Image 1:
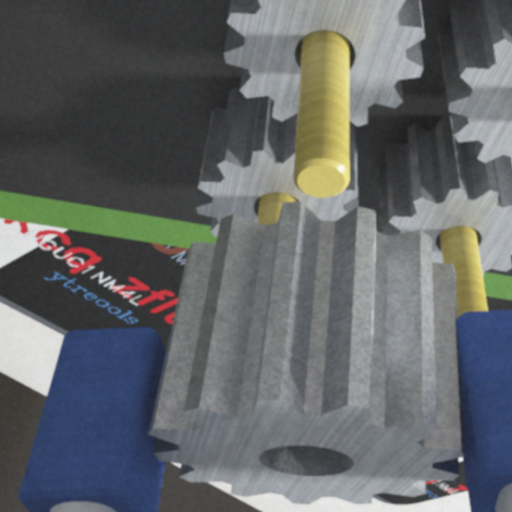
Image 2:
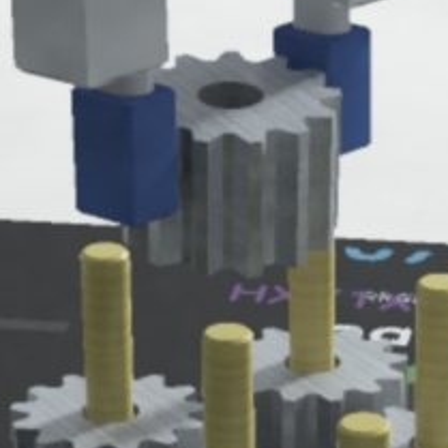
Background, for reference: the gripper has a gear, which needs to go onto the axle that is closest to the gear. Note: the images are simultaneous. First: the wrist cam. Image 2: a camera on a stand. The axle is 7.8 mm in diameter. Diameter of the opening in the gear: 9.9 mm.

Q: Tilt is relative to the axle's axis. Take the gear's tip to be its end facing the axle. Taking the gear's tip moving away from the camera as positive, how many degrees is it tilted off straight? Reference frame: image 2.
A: 5°
